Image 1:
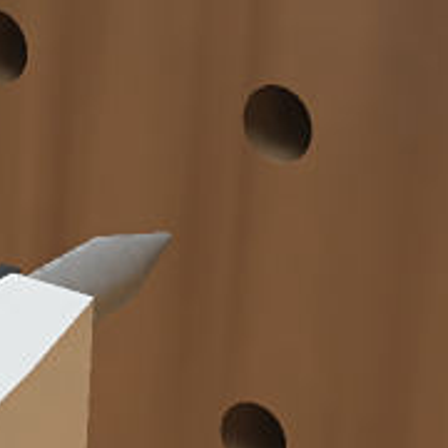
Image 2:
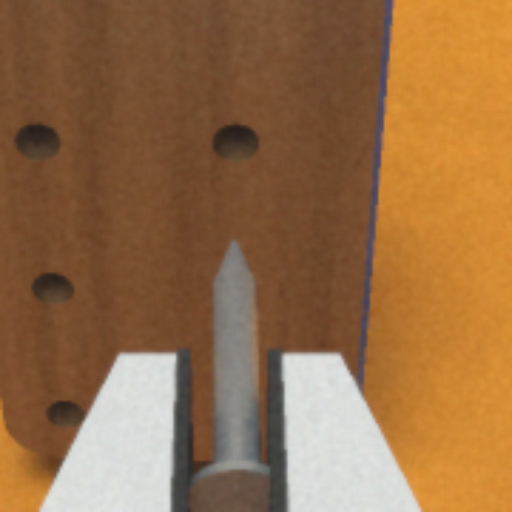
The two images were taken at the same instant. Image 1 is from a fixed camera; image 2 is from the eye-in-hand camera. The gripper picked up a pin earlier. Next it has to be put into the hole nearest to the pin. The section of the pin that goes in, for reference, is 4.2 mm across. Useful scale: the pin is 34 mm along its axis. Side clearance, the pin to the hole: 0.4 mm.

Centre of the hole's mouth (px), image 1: [277, 124]
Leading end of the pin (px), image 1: [167, 237]
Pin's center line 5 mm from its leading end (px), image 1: [121, 264]
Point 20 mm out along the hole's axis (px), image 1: [88, 216]
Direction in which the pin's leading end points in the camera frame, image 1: [0.52, -0.38, 0.76]
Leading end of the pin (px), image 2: [233, 242]
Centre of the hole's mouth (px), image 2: [235, 143]
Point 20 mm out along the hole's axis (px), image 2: [232, 269]
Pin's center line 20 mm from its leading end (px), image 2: [236, 387]
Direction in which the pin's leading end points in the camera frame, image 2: [0.05, -0.68, 0.73]
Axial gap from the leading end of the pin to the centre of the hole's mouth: 12 mm
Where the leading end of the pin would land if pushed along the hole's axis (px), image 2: [236, 171]
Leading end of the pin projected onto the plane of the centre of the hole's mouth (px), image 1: [273, 183]
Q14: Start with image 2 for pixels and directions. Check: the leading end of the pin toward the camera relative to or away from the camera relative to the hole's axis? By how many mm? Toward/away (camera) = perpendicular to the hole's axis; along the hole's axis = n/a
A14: Away, 4 mm
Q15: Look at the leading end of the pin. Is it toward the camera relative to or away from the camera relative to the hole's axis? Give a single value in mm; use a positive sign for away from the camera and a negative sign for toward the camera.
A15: 4
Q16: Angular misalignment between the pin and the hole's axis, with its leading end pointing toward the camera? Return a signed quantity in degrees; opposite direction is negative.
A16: 1
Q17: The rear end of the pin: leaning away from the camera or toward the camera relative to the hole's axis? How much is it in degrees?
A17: Away, 1°
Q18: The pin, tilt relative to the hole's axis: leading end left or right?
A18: Left
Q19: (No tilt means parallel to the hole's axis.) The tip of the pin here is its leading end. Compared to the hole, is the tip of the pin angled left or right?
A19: Left.
